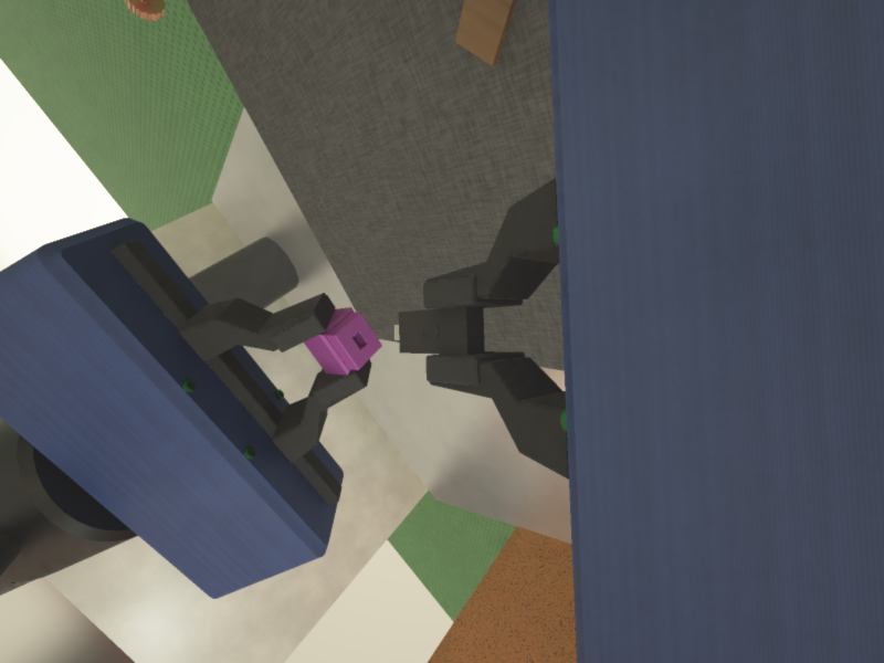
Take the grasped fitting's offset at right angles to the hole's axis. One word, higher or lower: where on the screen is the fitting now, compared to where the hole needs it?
higher
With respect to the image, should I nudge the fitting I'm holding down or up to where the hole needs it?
down
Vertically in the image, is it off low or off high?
High
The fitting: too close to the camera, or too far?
Too far
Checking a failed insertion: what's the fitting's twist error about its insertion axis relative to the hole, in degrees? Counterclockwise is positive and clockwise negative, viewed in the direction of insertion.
-36°
